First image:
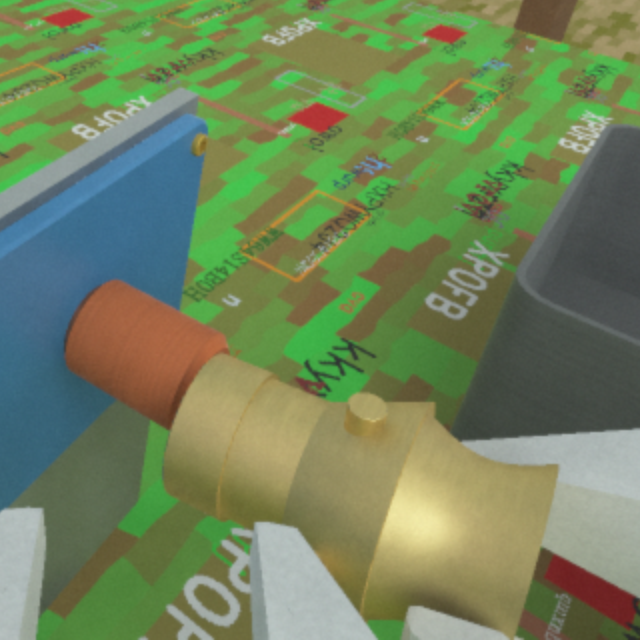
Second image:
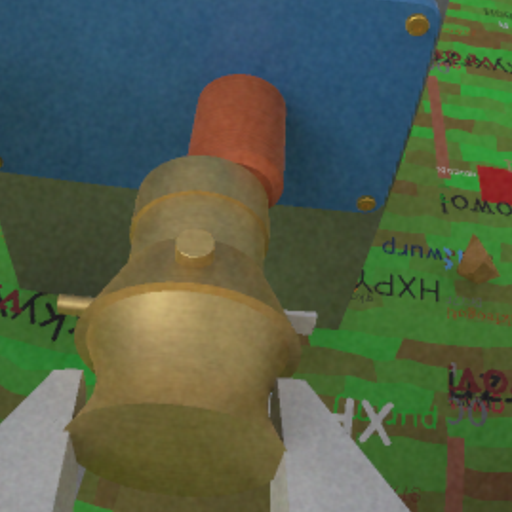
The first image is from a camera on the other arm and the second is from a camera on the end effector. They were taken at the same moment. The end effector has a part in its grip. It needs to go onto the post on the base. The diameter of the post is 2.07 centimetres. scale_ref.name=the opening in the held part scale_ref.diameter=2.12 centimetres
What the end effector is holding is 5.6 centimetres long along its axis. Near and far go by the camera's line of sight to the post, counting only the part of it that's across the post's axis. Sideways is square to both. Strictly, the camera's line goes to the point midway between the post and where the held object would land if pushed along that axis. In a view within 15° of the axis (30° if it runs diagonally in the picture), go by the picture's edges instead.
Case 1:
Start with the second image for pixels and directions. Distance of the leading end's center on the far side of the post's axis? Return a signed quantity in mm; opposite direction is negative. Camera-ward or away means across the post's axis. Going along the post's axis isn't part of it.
3.4
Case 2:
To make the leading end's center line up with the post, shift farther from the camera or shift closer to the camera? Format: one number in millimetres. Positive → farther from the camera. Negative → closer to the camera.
-3.4
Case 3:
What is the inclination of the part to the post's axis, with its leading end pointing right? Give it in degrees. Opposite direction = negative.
-2.5
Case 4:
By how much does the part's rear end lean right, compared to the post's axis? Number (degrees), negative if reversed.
2.5
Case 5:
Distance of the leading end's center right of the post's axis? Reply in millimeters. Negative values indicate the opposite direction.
-5.6
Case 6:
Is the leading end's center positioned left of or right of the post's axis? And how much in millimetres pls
5.6 mm left
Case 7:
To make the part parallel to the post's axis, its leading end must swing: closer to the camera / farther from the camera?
closer
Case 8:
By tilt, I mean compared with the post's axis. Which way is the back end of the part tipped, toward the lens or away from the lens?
Toward the lens
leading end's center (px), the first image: (197, 423)
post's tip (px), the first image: (207, 388)
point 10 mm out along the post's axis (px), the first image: (255, 415)
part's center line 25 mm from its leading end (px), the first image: (329, 482)
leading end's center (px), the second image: (202, 205)
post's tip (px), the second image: (232, 191)
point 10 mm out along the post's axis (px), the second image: (227, 229)
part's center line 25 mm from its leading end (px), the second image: (192, 300)
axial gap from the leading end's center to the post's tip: 1.8 mm
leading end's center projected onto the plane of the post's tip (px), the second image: (203, 198)
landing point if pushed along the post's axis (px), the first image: (189, 418)
